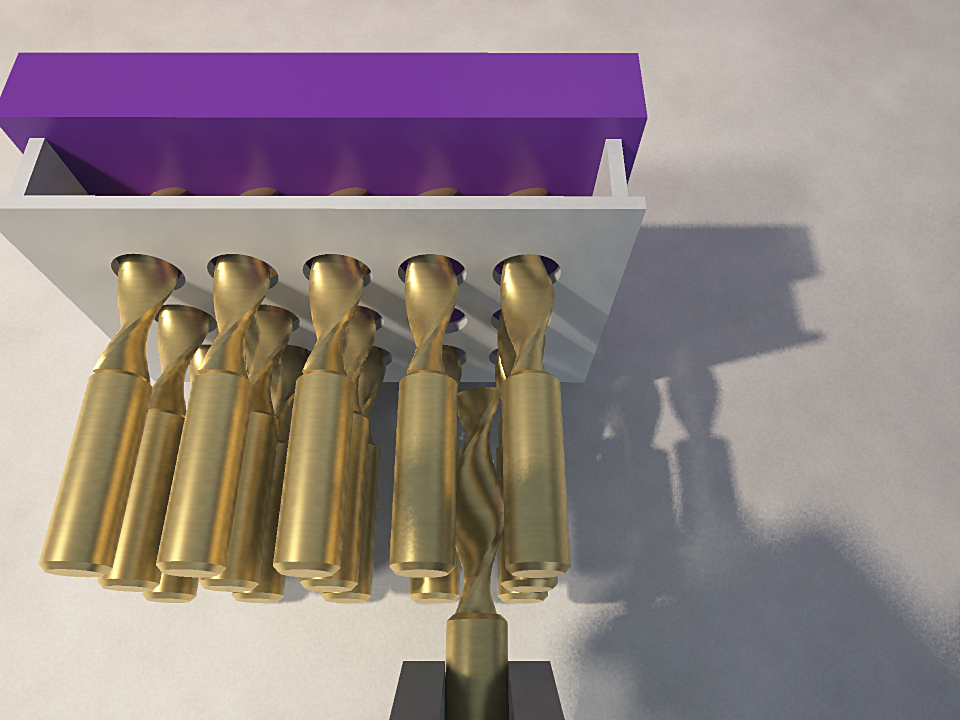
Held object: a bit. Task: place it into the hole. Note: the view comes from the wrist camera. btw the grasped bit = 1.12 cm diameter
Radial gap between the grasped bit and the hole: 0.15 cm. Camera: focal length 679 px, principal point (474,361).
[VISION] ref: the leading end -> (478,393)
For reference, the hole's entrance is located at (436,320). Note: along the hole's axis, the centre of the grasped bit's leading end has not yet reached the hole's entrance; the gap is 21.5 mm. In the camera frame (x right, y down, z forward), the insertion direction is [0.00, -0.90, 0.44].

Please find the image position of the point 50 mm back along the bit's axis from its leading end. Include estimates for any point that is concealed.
(476,649)
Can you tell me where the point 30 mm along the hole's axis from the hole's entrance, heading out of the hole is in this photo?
(433,442)
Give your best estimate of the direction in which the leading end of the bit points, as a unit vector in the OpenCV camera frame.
[0.01, -0.90, 0.43]
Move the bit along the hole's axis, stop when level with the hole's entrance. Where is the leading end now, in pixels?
(477,305)
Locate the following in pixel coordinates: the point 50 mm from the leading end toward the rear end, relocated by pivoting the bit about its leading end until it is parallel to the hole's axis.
(478,649)
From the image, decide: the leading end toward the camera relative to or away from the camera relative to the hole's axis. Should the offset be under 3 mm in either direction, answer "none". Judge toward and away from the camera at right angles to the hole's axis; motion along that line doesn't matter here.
toward
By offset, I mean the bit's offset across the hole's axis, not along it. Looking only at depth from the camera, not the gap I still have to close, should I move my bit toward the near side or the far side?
Toward the far side.
